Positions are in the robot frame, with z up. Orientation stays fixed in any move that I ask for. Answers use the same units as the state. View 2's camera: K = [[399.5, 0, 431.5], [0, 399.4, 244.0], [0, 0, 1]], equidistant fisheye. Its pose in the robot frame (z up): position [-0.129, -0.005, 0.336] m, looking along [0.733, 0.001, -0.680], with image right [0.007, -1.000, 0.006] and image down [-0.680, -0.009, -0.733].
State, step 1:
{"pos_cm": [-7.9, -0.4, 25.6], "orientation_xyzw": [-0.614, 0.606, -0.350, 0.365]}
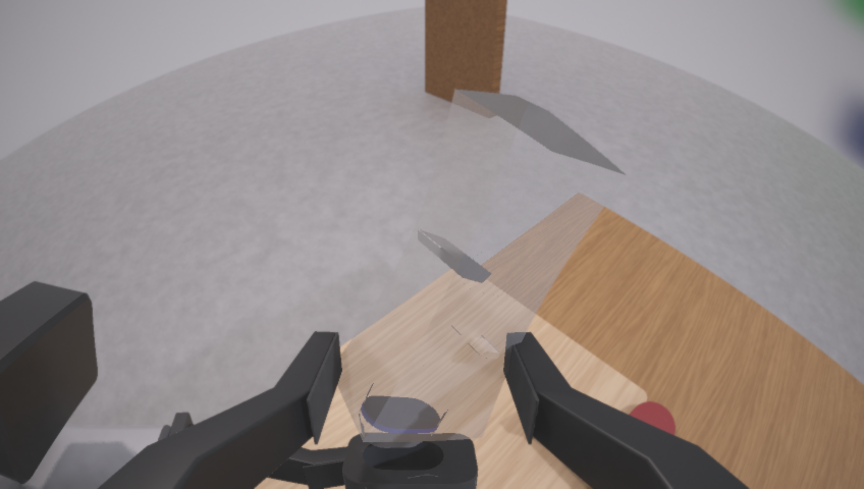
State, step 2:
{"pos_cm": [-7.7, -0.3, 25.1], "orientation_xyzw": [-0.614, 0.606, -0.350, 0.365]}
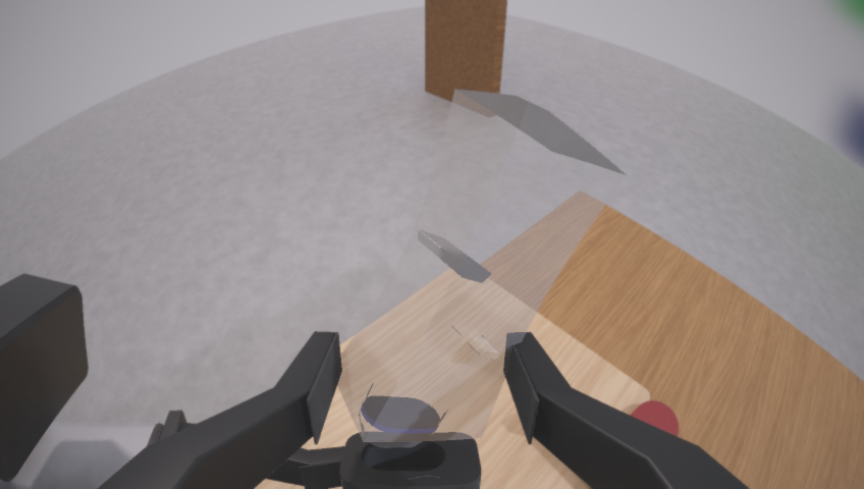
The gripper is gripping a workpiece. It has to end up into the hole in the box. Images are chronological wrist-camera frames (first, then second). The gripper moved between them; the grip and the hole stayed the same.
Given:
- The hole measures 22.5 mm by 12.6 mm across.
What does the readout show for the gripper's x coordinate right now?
-7.7 cm
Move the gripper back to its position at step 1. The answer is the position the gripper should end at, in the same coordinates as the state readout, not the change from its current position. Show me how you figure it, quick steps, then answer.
Now at [-7.7, -0.3, 25.1]
Move by [-0.2, -0.1, 0.5]
x: -7.7 - 0.2 = -7.9
y: -0.3 - 0.1 = -0.4
z: 25.1 + 0.5 = 25.6
Answer: [-7.9, -0.4, 25.6]
